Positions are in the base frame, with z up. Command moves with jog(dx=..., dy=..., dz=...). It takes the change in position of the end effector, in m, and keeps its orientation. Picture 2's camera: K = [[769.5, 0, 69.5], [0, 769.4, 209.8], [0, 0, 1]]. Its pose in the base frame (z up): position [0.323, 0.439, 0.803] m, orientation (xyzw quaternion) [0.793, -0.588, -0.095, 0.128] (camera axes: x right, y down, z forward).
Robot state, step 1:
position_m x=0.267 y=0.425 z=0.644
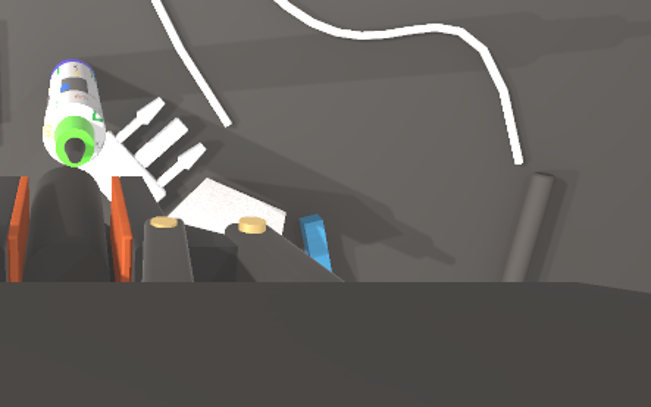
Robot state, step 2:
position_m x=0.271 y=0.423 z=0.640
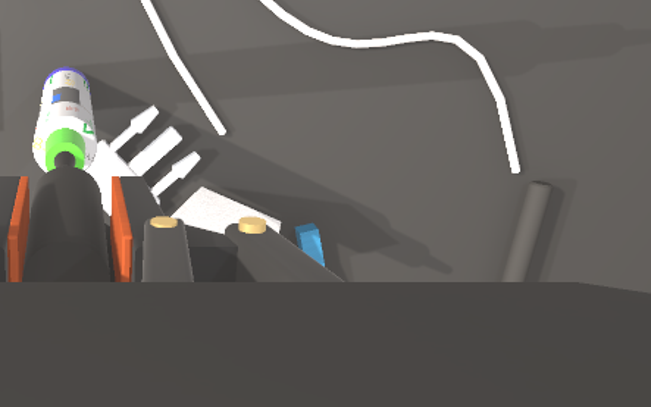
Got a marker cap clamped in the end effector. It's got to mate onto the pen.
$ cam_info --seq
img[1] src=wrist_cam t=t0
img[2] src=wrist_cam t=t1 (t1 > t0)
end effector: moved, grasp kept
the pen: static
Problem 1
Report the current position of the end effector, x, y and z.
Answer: x=0.271 y=0.423 z=0.640

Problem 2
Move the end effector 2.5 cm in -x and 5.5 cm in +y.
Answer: jog(dx=-0.025, dy=0.055, dz=0.000)

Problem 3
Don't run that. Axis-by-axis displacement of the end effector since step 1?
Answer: x=0.004 y=-0.002 z=-0.004
